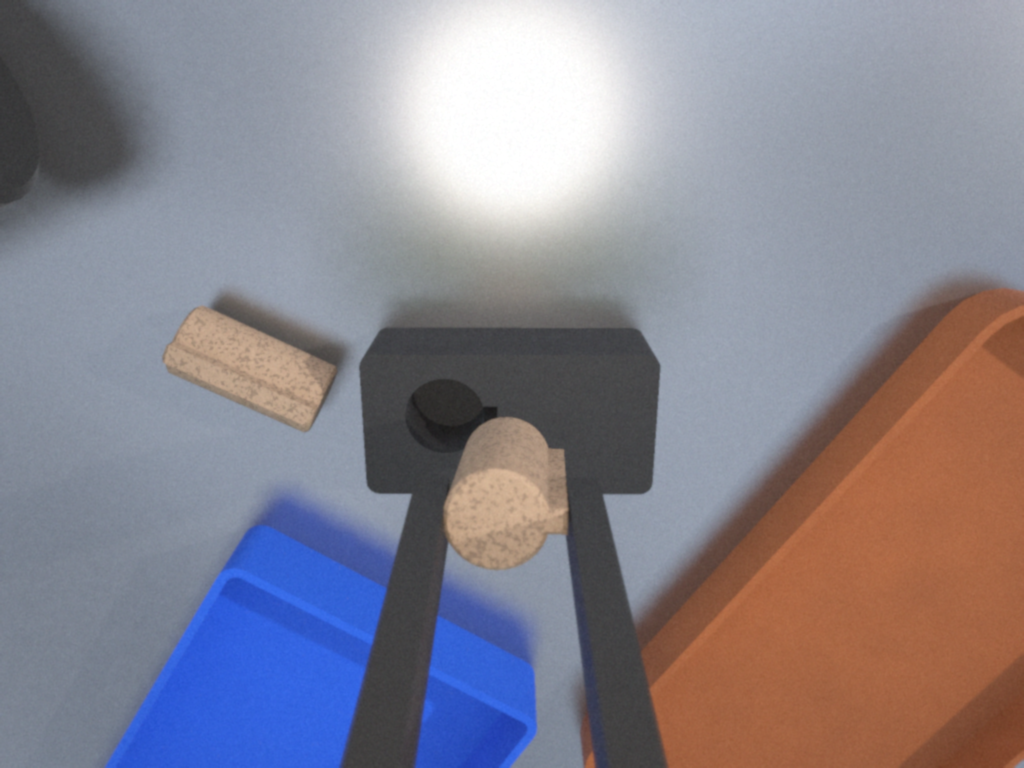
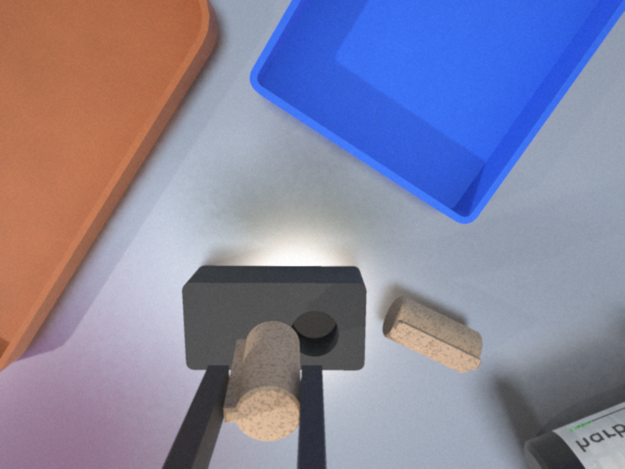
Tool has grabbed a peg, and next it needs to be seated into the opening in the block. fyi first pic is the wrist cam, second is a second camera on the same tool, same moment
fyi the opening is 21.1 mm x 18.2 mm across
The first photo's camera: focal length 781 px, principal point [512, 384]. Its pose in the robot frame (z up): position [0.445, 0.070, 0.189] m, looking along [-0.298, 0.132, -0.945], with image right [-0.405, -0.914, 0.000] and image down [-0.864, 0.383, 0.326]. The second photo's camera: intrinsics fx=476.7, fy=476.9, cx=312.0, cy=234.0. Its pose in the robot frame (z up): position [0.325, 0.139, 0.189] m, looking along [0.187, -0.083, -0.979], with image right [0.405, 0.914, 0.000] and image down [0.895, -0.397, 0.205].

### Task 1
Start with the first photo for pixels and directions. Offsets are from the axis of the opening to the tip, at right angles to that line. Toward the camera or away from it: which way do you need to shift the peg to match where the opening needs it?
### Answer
Toward
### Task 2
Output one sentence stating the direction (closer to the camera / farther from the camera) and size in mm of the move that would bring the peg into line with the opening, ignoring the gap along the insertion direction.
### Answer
Move it 1.5 mm closer to the camera.
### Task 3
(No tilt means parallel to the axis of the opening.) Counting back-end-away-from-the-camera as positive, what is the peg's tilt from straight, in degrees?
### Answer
-7 degrees
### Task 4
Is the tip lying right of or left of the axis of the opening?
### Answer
right
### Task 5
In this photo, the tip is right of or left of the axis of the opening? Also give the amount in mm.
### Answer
right, 14.5 mm
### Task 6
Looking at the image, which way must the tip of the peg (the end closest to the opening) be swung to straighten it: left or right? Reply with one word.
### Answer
left
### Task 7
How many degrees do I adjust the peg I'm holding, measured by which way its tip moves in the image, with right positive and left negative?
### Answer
-3°
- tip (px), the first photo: [507, 457]
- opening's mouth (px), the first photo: [444, 416]
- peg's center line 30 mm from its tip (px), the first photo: [498, 509]
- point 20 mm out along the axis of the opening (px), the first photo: [437, 452]
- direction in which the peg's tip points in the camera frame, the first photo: [0.04, -0.20, 0.98]
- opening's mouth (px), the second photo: [314, 333]
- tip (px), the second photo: [272, 343]
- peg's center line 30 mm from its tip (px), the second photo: [269, 401]
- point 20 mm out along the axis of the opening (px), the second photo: [314, 358]
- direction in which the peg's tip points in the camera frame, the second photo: [-0.04, -0.33, 0.94]
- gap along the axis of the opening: 15.3 mm
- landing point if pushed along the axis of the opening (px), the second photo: [276, 325]
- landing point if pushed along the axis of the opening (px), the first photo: [507, 429]
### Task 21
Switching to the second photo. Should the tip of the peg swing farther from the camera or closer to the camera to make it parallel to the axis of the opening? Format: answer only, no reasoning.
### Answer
farther
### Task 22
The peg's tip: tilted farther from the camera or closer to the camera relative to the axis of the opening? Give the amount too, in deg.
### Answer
closer, 7°
